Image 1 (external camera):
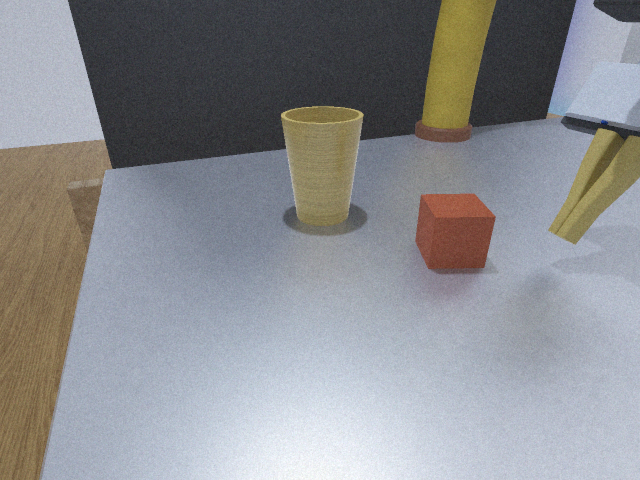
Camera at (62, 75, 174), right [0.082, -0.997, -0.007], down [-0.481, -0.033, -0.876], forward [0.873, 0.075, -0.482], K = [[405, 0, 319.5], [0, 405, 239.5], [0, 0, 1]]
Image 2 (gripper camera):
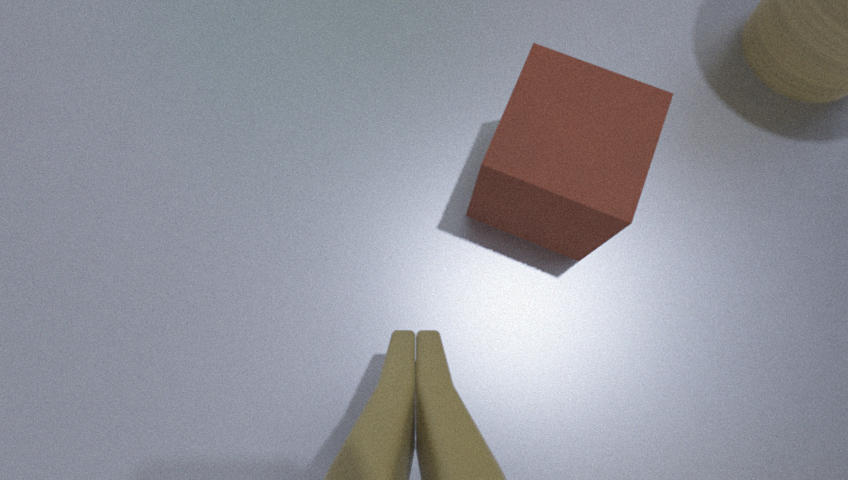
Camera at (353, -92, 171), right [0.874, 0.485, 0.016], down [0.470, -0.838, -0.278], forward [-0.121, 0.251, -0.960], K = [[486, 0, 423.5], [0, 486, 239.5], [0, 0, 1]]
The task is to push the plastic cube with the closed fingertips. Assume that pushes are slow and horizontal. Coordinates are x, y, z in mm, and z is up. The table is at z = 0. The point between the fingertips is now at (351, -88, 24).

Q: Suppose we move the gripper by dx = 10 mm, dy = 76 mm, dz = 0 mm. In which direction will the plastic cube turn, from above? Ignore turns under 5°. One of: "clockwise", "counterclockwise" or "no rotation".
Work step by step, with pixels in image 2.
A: The push goes from (415, 363) to (554, 172).
In image 2, it goes mostly up.
The center of mass is at (558, 161).
The push's line passes through the center of mass.
Pushing up, through the center of mass, slides it with almost no turn.
Answer: no rotation

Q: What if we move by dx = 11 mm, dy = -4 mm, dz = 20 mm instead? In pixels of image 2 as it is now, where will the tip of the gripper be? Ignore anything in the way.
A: (446, 399)

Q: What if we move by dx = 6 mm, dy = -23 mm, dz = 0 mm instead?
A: (394, 449)
